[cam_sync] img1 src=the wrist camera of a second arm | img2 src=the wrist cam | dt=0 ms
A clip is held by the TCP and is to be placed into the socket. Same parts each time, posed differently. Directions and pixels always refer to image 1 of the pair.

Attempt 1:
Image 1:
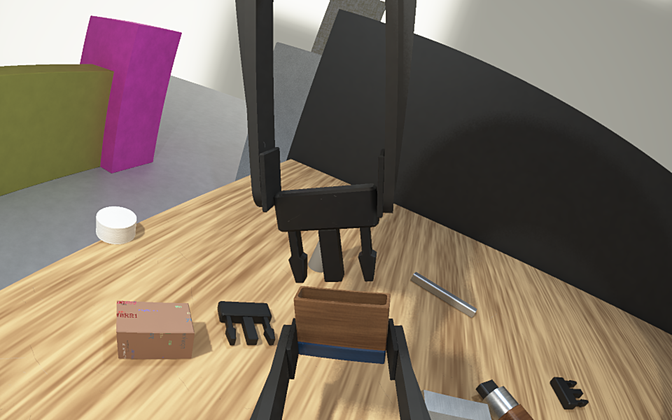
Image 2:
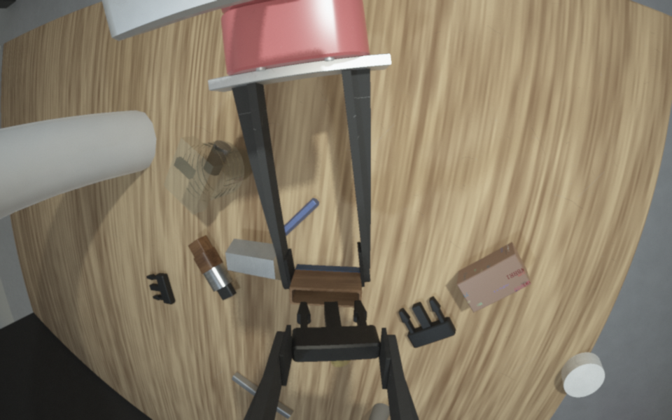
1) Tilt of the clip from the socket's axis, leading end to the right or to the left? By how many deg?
Right, 5 degrees
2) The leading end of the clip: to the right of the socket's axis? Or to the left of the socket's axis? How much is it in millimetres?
Left, 3 mm
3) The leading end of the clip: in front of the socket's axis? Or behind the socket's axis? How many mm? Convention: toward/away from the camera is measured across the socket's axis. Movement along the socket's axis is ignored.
Behind, 1 mm

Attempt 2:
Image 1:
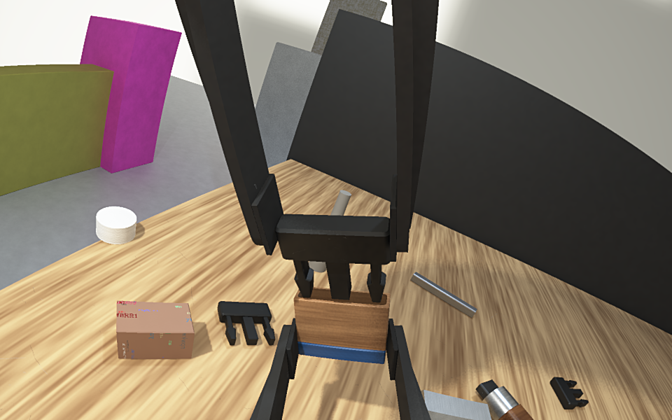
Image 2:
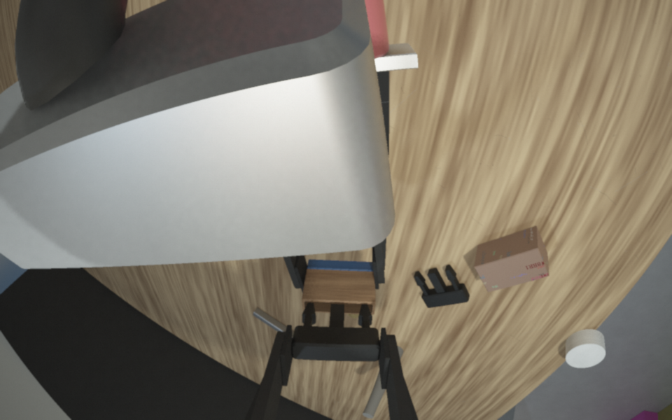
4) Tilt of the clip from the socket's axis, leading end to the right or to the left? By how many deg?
Right, 5 degrees
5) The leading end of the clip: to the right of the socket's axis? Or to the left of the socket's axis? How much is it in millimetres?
0 mm
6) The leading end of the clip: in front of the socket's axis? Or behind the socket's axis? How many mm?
In front, 3 mm

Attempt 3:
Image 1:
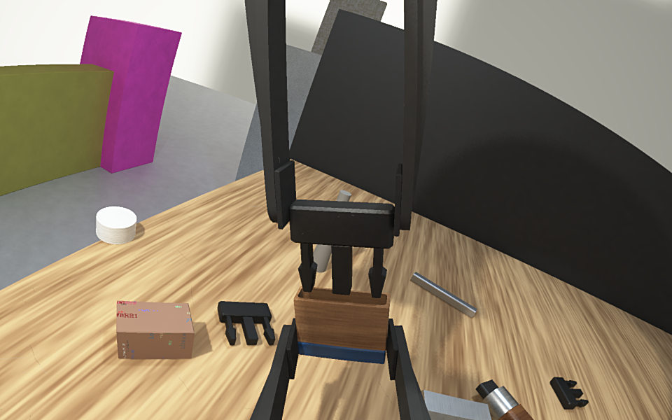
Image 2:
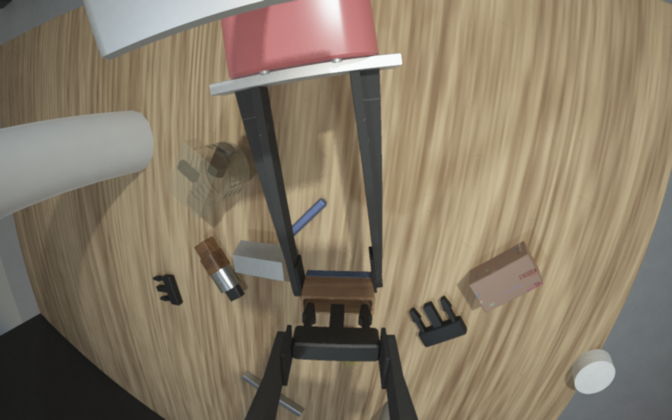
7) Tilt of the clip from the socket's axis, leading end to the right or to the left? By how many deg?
0 degrees
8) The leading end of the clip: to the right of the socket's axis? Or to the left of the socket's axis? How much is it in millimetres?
0 mm
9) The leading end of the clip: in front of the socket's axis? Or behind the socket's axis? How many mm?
0 mm

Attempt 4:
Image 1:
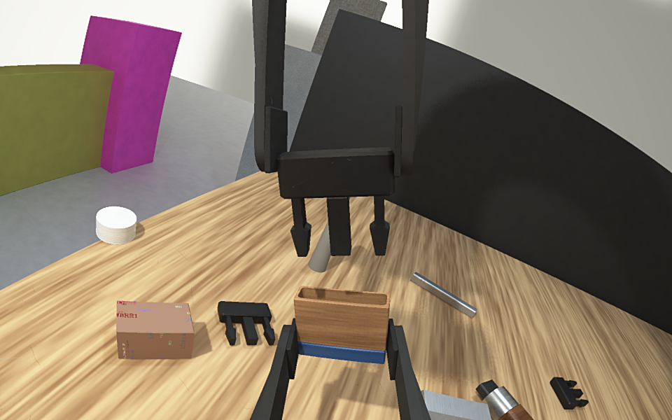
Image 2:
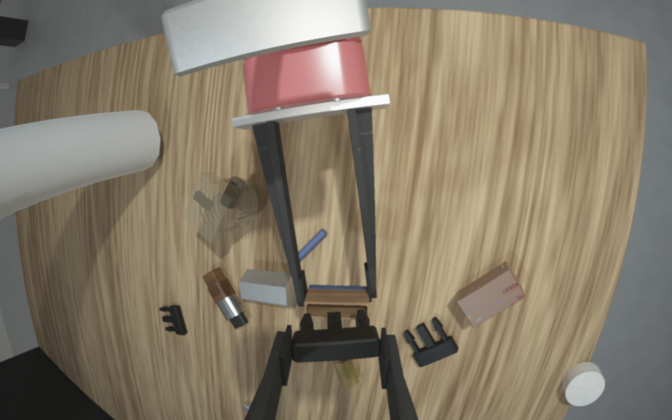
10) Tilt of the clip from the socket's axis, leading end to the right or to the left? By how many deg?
Right, 3 degrees
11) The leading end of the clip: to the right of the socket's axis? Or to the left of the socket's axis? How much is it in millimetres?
0 mm
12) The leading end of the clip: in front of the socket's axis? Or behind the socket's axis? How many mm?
In front, 7 mm

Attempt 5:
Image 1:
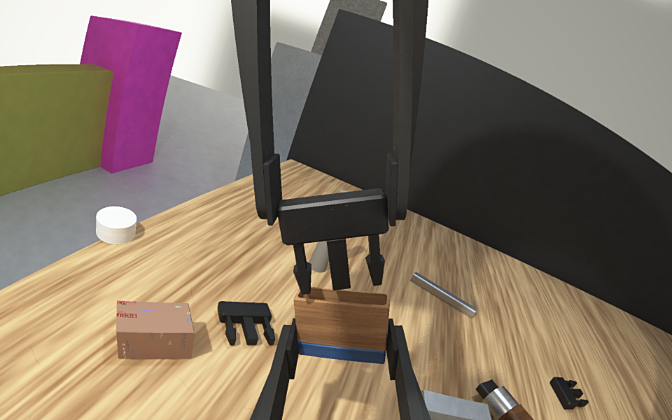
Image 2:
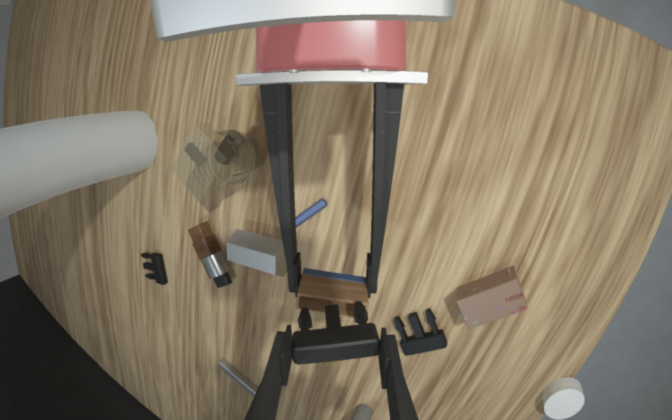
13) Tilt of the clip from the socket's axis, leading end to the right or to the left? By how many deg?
Right, 5 degrees
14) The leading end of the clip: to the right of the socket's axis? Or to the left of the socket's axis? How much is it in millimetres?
0 mm
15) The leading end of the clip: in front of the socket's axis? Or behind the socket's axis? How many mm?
In front, 2 mm

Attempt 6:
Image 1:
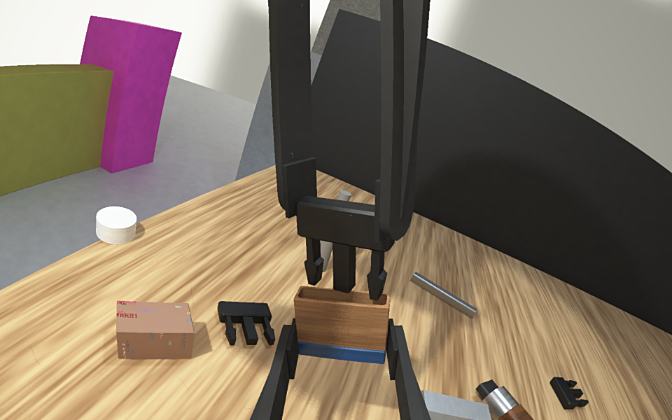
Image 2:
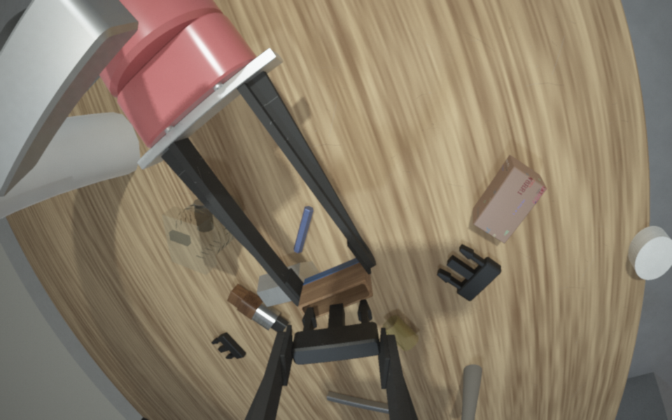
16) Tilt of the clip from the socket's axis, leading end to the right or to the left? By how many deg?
0 degrees
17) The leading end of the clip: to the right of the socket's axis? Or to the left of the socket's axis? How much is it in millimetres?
Right, 1 mm
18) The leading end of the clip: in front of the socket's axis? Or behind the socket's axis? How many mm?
Behind, 3 mm
